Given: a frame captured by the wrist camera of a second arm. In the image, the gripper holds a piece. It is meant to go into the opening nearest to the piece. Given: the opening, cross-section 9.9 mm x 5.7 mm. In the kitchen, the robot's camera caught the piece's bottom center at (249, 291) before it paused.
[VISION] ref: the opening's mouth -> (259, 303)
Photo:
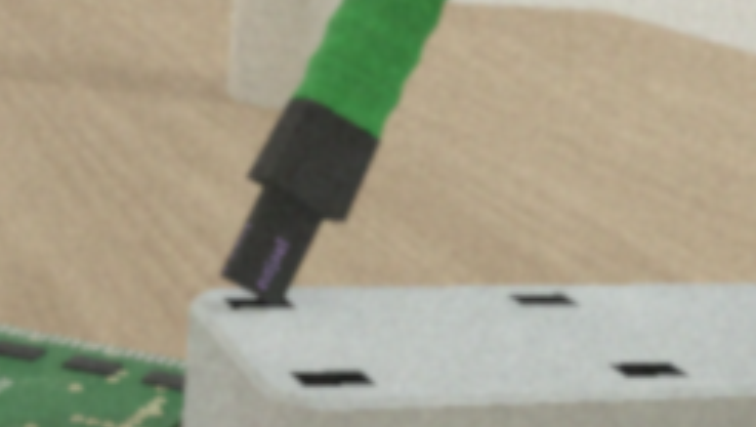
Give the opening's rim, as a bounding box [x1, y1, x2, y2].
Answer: [221, 296, 297, 309]

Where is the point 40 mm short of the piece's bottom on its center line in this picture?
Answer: (378, 31)

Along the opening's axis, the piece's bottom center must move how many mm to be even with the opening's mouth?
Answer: 2 mm

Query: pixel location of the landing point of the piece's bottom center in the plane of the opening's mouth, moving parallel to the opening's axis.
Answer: (247, 308)

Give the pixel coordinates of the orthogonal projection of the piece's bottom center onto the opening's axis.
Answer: (260, 286)

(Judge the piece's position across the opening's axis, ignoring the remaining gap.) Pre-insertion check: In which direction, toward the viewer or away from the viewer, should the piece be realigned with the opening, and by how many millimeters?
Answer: Away from the viewer, 3 mm

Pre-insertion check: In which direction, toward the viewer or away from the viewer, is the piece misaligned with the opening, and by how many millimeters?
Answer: Toward the viewer, 3 mm

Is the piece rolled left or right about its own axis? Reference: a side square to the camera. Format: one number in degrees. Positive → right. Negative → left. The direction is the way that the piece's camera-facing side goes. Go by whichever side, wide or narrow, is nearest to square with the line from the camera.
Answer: +17

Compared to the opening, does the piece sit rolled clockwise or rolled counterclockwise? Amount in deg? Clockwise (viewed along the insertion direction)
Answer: clockwise, 3 deg

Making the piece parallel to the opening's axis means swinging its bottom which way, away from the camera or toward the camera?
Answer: away

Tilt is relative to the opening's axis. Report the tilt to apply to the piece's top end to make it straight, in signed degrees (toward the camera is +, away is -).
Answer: +20°

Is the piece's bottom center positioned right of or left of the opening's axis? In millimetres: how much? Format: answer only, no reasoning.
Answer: left, 2 mm

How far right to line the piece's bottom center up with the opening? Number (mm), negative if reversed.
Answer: +2

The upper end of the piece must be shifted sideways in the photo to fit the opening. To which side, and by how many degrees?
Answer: Left, 22°

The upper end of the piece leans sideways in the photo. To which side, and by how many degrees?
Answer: Right, 22°
